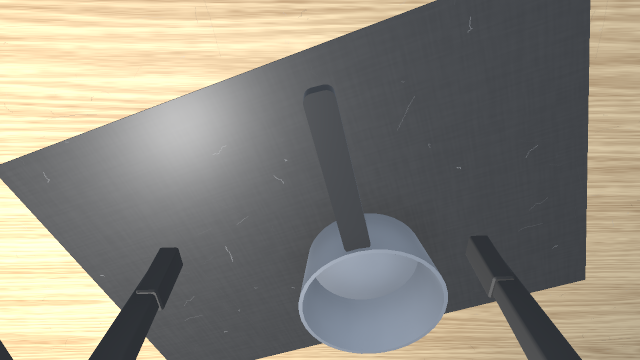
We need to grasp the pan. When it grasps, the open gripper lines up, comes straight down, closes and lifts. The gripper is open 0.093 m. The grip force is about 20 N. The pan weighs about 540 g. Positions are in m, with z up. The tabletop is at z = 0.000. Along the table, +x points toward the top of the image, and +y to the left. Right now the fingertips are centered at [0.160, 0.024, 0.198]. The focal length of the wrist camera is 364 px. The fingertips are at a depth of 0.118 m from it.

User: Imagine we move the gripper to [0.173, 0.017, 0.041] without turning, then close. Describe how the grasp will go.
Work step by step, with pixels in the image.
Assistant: Open fingertips: [259, 84] and [395, 79]
Their height above the table: 0.041 m
Way in: clear.
The fingers overlap it by 0.018 m from their tips.
They meet a corner or a slope.
That's too steep for friction to hold.
Answer: It slips out as the fingers close.

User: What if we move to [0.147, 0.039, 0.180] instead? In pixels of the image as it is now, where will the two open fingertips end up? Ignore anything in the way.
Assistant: [162, 249] and [404, 240]

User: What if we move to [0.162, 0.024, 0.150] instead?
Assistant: [214, 178] and [427, 170]

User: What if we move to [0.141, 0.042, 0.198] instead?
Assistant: [139, 296] and [404, 286]
